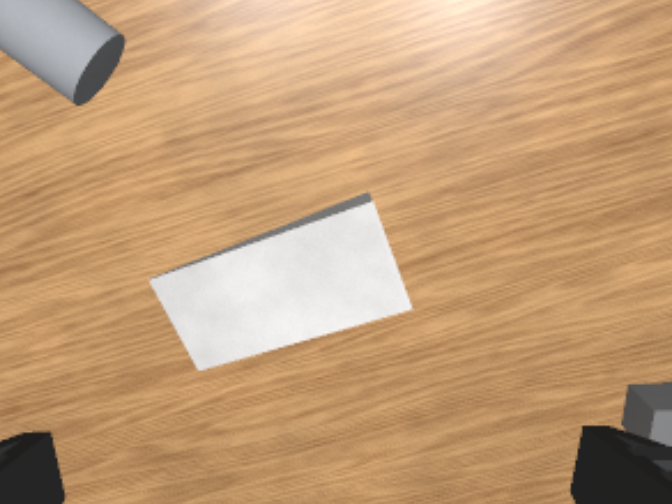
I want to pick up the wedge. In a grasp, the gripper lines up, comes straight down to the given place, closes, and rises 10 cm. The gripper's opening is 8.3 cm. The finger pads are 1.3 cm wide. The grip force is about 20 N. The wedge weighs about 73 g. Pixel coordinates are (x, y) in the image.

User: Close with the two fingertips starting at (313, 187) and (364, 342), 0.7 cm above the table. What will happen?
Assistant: It's held firmly, and lifts cleanly.
